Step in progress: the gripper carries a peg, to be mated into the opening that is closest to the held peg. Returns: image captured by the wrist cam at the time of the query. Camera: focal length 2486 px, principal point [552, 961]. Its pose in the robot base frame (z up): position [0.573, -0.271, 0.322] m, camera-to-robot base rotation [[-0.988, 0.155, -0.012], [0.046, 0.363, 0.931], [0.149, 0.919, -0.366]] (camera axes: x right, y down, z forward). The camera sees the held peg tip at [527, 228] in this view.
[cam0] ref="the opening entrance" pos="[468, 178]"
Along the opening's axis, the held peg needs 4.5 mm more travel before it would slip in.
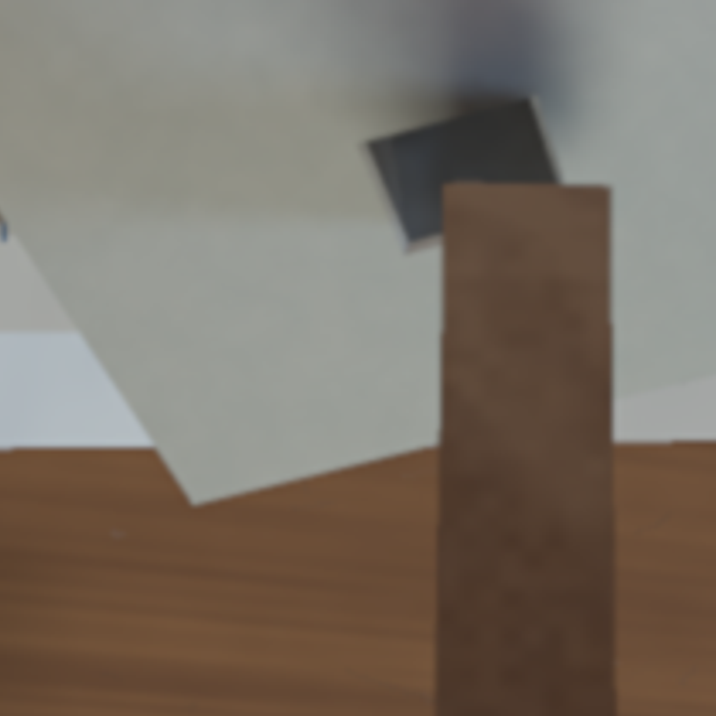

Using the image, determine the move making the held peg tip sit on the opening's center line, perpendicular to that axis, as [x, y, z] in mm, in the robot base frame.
[2.8, 0.5, 0.0]
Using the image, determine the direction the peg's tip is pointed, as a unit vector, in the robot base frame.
[-0.15, -0.03, -0.99]
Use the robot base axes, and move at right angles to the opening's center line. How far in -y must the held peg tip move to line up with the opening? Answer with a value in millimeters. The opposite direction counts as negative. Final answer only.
-0.5
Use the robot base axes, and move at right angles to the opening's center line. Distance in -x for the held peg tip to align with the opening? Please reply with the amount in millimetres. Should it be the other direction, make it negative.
-2.8
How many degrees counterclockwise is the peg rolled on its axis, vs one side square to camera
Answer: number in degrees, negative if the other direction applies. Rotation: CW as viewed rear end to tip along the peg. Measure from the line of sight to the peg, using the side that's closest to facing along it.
0
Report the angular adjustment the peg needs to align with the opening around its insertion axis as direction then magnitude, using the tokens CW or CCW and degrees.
CCW 12
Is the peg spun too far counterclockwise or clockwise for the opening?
Clockwise
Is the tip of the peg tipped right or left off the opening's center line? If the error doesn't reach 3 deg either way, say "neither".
Right
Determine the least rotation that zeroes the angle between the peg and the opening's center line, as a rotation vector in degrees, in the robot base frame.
[2, -9, 0]
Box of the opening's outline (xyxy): [365, 102, 565, 249]
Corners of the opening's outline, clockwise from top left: [365, 146], [531, 102], [565, 208], [409, 249]
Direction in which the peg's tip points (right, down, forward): [0.00, -0.94, 0.33]
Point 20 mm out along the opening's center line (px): [517, 471]
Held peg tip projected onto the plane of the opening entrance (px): [515, 165]
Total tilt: 9 deg
